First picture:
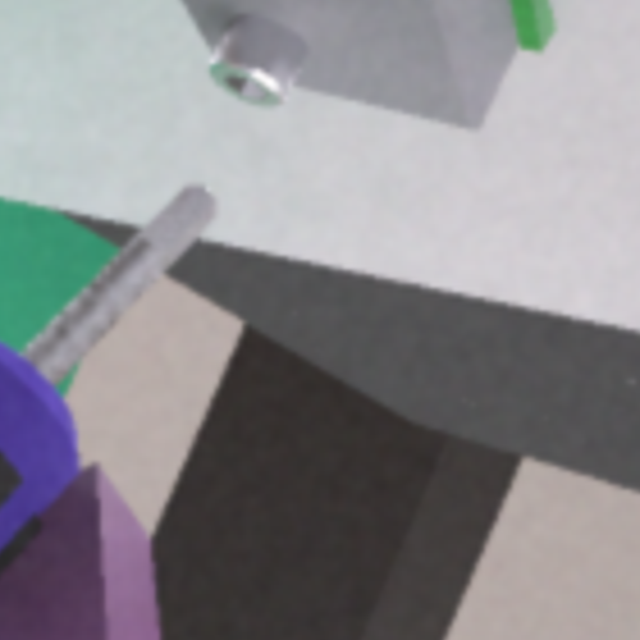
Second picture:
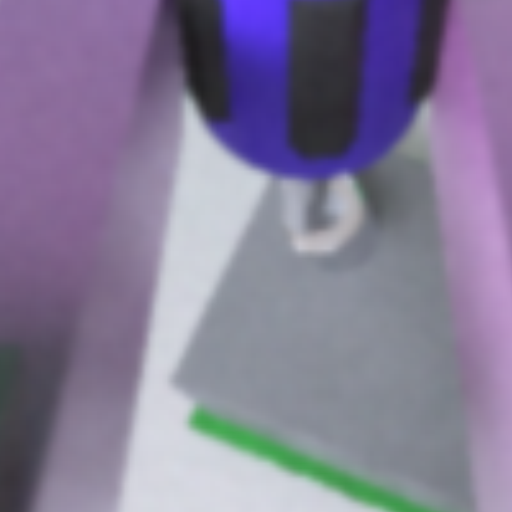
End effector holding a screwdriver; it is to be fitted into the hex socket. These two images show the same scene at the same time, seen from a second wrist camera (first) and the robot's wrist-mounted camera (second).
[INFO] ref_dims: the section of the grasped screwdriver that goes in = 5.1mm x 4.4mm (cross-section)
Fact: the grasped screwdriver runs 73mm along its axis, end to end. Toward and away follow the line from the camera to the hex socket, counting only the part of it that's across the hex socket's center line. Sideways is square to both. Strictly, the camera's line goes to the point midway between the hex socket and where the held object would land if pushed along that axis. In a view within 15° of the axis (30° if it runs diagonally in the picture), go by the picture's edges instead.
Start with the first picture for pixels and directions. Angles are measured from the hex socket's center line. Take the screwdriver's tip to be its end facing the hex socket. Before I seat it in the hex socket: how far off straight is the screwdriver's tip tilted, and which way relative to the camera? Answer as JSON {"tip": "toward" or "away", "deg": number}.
{"tip": "away", "deg": 15}
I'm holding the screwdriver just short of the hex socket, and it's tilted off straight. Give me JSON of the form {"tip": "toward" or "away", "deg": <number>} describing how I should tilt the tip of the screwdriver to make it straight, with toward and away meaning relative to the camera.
{"tip": "toward", "deg": 15}
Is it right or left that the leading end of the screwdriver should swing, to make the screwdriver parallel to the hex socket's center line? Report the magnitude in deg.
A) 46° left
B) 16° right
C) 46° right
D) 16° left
D
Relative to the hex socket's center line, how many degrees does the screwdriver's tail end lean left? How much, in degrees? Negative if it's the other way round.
16
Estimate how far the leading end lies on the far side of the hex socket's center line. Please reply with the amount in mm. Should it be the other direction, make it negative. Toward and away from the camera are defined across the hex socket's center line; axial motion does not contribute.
-10
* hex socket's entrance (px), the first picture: (245, 87)
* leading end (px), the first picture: (203, 198)
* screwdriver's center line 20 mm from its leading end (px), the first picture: (91, 314)
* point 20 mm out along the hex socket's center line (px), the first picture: (175, 230)
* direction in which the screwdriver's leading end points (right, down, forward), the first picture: [0.66, -0.68, 0.33]
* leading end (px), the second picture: (304, 214)
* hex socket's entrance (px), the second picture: (322, 210)
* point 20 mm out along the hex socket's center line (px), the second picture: (258, 139)
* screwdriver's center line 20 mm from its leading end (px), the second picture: (306, 138)
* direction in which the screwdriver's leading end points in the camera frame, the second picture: [0.02, 0.45, 0.89]
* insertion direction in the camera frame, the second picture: [0.38, 0.46, 0.80]
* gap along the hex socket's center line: 18 mm
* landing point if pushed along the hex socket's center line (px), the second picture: (359, 274)
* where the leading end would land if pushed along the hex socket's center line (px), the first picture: (269, 64)
